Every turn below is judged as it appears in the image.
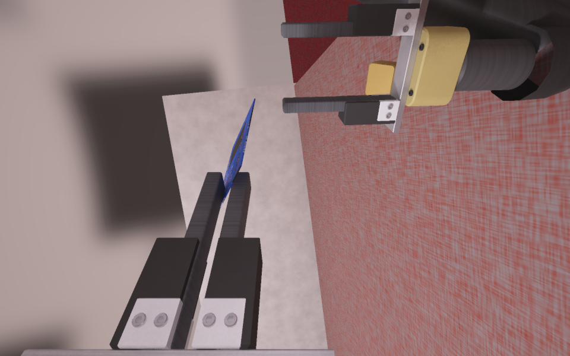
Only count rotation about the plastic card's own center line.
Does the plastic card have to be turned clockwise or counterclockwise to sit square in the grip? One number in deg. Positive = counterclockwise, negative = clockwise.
26
